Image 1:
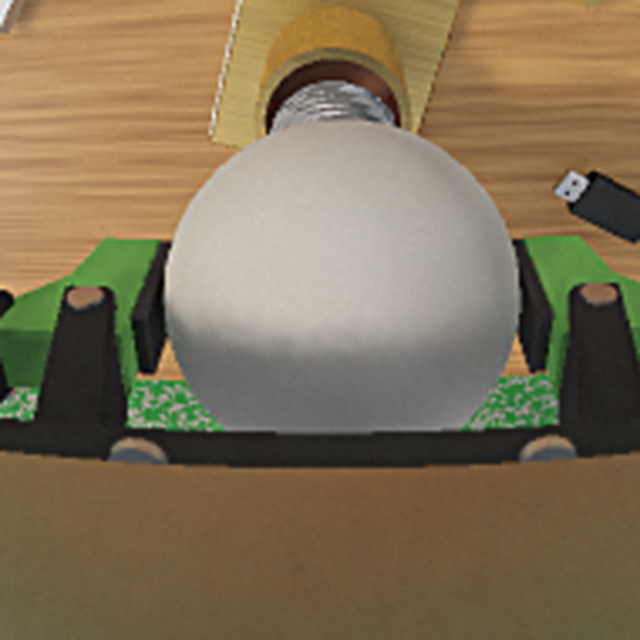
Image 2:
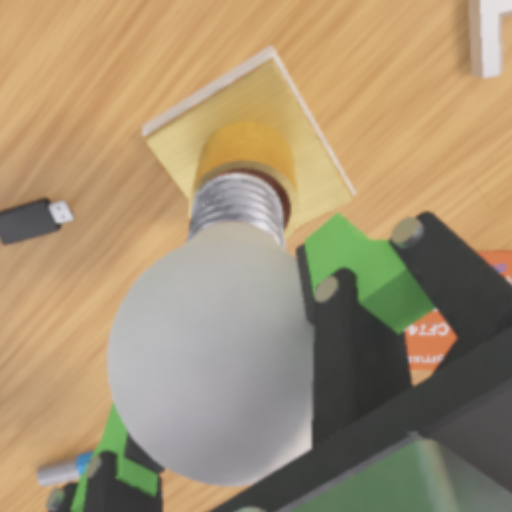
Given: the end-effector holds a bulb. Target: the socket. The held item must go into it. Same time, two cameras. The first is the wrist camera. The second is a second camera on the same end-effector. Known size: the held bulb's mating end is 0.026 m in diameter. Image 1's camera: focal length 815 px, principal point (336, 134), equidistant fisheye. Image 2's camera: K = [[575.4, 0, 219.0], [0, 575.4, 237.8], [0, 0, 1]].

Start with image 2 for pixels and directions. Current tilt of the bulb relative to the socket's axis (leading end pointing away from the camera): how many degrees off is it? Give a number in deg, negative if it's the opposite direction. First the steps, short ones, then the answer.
Leading end at (237, 211)
50 mm back along its center line: (230, 335)
If it were straight, that would be at (228, 328)
The difference has a component of 7.7 px farther from the camera
At about 3.63 px/mm, that's 7.7 / 3.63 = 2.1 mm
Its tail end leans asin(2.1 / 50) = 2° that way, so its leading end points closer to the camera
Final answer: -2
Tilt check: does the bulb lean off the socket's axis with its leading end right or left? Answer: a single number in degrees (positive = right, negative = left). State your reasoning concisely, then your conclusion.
Leading end at (237, 211)
50 mm back along its center line: (230, 335)
If it were straight, that would be at (228, 328)
The difference has a component of 2.4 px right
At about 4.76 px/mm, that's 2.4 / 4.76 = 0.5 mm
Its tail end leans asin(0.5 / 50) = 1° that way, so its leading end points left
Final answer: -1
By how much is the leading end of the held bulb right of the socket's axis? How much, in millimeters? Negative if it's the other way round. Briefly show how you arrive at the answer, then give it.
Leading end at (237, 211), socket at (243, 211)
Gap along the axis ≈ 2.8 mm
Pushed straight in, it lands at (237, 206)
Its miss has a component of 6.6 px left
Scale that way ≈ 3.48 px/mm
Offset = 6.6 / 3.48 = 1.9 mm
Final answer: -1.9
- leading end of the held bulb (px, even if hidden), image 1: (333, 139)
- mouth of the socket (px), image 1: (332, 123)
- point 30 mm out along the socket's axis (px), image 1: (331, 194)
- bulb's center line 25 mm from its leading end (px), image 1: (336, 195)
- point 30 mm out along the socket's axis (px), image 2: (240, 271)
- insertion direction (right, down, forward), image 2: [0.06, -0.53, 0.85]
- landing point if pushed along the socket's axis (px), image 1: (333, 133)
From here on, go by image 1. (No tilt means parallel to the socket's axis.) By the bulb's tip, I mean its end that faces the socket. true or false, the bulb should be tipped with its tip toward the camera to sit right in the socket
true
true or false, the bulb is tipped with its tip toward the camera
false
